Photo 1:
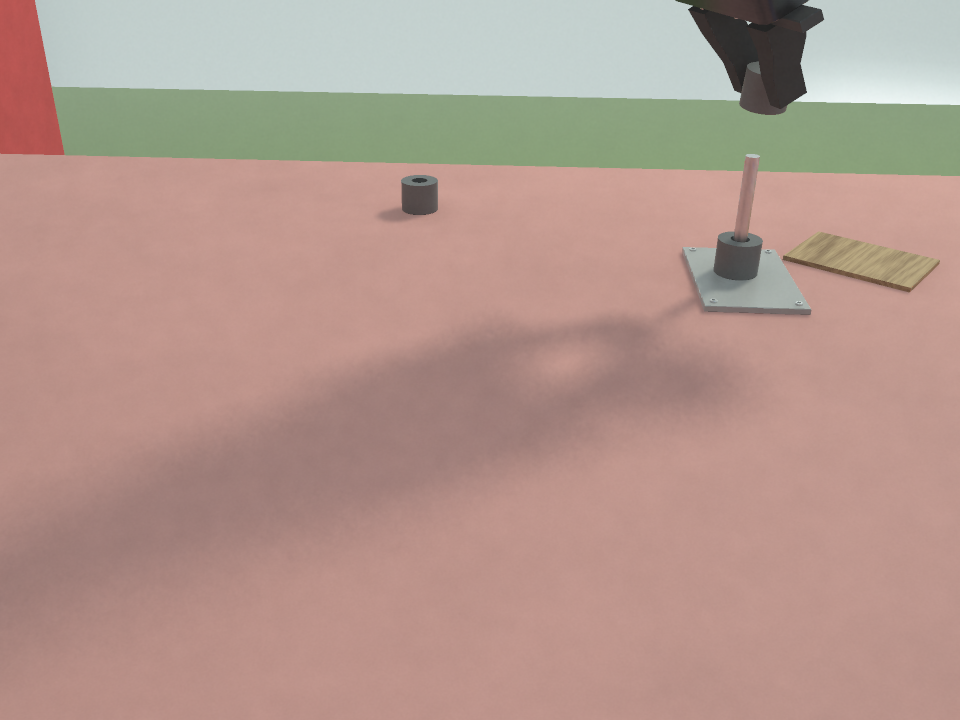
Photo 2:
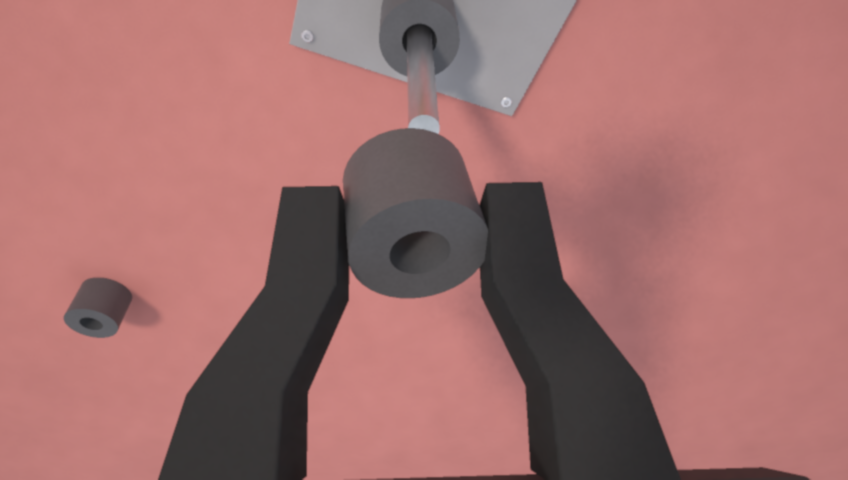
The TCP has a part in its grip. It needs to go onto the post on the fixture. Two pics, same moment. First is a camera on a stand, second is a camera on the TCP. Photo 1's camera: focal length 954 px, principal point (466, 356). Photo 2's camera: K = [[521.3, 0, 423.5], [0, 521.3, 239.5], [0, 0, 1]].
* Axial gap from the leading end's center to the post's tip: 25.5 mm
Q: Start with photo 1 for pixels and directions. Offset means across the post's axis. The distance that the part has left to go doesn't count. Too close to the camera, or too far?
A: Too far.
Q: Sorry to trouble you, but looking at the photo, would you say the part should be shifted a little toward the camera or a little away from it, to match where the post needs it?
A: toward
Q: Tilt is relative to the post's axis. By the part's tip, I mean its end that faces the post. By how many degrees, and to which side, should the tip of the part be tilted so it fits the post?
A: 4° to the right
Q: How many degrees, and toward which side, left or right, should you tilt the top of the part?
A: 4 degrees, left
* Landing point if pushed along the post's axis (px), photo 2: (404, 112)
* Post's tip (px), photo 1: (752, 155)
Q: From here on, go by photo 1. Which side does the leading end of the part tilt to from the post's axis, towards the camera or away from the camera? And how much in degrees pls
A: Away, 6°
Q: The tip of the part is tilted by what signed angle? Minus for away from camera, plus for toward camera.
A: -6°
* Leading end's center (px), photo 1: (762, 106)
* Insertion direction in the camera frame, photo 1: [-0.01, 0.88, 0.47]
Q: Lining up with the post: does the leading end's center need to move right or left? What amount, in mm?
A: Left, 1.2 mm
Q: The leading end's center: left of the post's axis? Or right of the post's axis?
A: Right
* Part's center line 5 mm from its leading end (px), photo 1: (764, 97)
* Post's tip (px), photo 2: (423, 128)
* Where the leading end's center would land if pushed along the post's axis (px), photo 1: (755, 153)
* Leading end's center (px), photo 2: (404, 180)
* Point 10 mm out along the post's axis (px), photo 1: (755, 137)
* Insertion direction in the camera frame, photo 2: [-0.03, -0.71, 0.70]
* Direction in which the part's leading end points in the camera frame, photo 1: [-0.04, 0.82, 0.57]
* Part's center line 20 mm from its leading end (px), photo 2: (419, 250)
